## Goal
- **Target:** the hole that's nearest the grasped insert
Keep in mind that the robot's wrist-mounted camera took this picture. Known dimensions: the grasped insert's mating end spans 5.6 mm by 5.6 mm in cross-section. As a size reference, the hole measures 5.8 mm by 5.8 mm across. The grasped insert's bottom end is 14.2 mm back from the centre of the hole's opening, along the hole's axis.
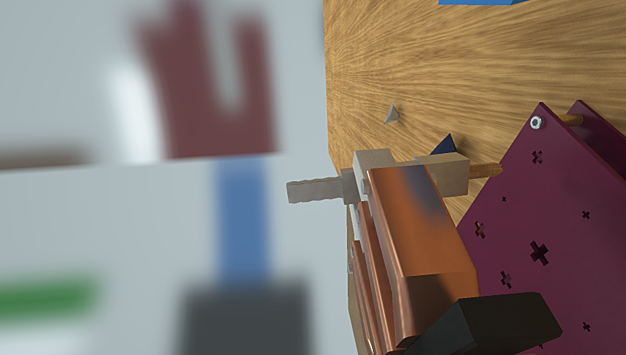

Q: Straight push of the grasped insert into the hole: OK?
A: Not yet. Swing the grasped insert's back end 3° up in the image and 3° toward the camera, pivoting on its tip. Turn it 29° clockwise, as seen from its back end. Shift the grasped insert 4 mm up in the image and 2 mm toward the camera. Then slide it straight in.
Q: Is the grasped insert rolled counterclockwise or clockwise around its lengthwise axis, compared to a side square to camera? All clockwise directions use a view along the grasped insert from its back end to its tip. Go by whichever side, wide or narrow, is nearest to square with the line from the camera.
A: clockwise
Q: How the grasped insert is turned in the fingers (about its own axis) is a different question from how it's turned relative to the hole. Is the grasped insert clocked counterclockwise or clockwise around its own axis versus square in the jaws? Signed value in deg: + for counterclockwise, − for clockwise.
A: 29
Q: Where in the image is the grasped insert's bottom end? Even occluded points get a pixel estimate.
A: [500, 168]
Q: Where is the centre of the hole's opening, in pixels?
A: [537, 157]
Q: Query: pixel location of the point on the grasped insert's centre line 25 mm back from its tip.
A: [438, 175]
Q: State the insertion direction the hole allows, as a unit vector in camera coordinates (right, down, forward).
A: [1.00, -0.07, 0.03]
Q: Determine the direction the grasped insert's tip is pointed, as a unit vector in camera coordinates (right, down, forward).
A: [0.99, -0.12, -0.02]
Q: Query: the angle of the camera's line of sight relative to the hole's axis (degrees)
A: 50°
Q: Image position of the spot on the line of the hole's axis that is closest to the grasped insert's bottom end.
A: [502, 159]
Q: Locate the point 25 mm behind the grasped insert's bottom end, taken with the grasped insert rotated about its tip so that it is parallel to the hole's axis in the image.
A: [439, 172]
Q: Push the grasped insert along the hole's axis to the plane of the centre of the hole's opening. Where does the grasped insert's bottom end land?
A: [534, 166]
